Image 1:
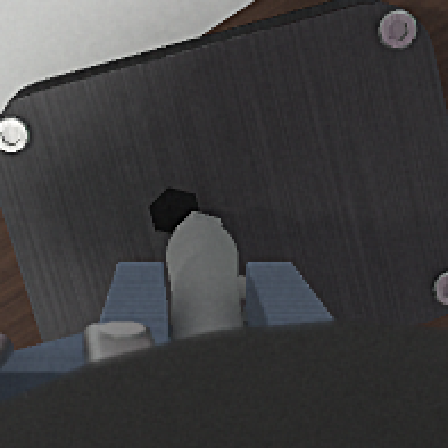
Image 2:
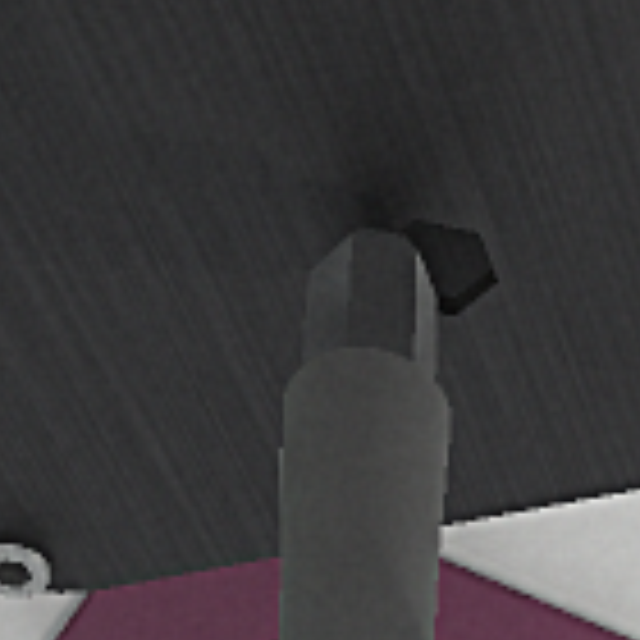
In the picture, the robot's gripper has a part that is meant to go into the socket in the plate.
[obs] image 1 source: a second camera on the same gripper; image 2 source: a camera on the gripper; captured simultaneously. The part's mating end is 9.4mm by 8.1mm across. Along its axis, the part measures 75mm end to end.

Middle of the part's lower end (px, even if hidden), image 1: [199, 233]
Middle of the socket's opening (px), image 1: [175, 213]
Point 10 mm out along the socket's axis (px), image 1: [177, 227]
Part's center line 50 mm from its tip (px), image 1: [207, 323]
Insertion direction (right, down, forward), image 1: [0.00, -0.28, 0.96]
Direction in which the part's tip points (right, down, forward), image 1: [0.03, -0.27, 0.96]
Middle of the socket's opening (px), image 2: [435, 268]
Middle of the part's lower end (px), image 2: [374, 261]
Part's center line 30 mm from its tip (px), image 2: [360, 562]
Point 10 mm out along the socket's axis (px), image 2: [428, 358]
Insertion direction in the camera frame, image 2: [-0.01, -0.73, 0.68]
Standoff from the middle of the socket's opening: 2.8 mm
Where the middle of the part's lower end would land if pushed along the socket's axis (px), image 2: [376, 237]
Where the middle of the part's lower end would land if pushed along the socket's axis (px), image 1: [199, 229]
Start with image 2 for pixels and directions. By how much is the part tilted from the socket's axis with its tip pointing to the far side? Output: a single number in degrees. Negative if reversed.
-0.2
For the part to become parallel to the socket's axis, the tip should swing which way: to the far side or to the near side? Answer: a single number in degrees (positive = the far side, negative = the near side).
0.2
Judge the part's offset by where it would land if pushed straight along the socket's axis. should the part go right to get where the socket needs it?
yes
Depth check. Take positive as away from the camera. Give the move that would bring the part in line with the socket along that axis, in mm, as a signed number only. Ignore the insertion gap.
+2.4
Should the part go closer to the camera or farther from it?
Farther
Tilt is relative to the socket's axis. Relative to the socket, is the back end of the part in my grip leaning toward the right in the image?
Yes
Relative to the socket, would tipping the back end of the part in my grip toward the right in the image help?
No
